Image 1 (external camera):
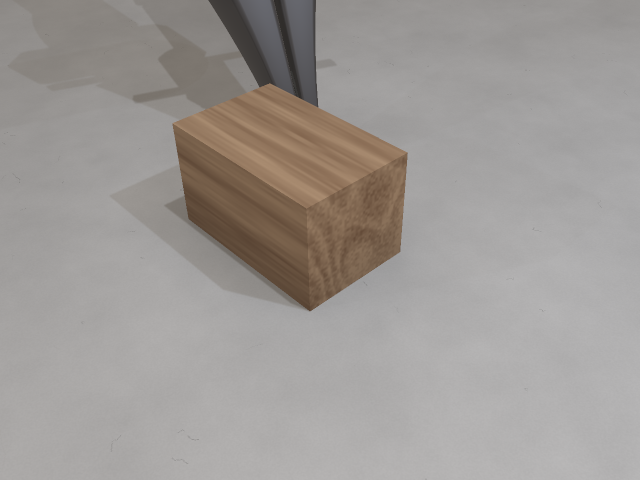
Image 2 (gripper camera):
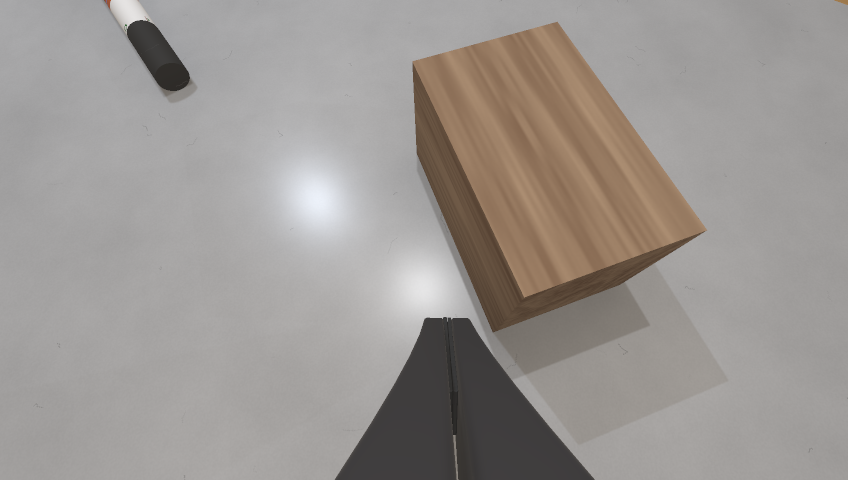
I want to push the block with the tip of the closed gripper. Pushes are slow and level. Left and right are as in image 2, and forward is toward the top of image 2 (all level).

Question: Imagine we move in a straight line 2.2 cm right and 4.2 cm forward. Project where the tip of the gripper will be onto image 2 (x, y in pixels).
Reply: (497, 232)

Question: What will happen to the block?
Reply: It slides, and turns counterclockwise by about 15° (seen from above).

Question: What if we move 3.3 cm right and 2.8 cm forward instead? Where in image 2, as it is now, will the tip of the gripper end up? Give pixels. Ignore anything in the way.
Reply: (526, 262)
